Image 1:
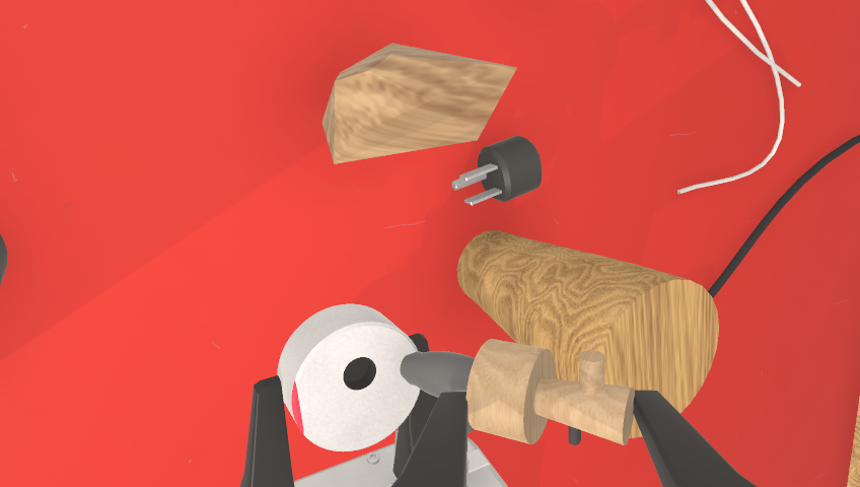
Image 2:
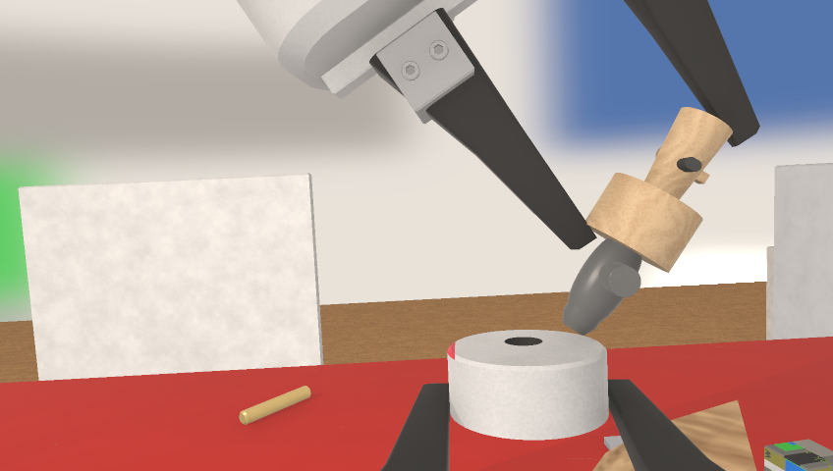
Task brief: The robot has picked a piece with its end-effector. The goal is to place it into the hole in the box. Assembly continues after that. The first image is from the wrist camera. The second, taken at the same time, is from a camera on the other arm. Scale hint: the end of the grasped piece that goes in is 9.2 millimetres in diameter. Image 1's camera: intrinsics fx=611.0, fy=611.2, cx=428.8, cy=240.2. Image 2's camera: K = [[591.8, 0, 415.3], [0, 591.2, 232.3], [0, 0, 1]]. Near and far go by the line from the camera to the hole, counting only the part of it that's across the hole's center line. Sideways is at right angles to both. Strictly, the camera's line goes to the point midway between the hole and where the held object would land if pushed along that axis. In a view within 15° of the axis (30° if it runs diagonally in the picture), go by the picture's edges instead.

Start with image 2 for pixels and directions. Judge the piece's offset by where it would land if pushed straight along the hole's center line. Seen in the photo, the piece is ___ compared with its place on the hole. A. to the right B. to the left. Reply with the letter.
A
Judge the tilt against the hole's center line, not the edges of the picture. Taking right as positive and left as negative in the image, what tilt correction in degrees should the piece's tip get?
33°
